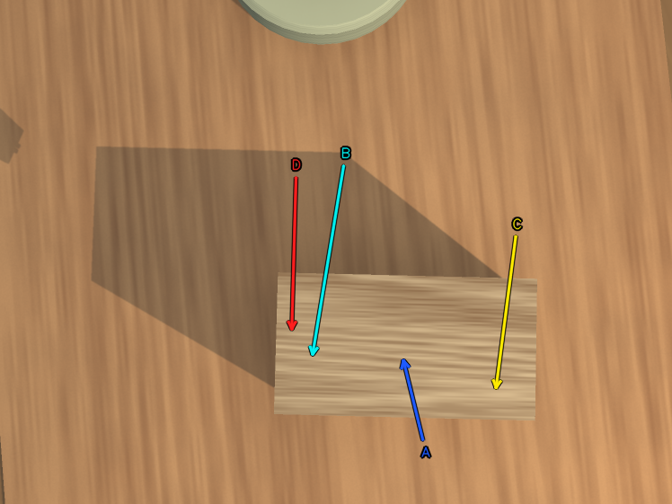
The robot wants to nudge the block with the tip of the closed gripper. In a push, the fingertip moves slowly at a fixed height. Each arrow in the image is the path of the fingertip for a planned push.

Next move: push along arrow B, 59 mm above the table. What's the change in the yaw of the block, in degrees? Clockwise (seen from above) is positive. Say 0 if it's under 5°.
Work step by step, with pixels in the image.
The push goes from [343, 165] to [312, 354].
In the image, it goes mostly down.
The center of mass is at [401, 341]. Projected to the push's height, it's at [404, 344].
The push's line passes left of the center of mass.
Pushing down, left of the center of mass, turns it counterclockwise.
Answer: -38
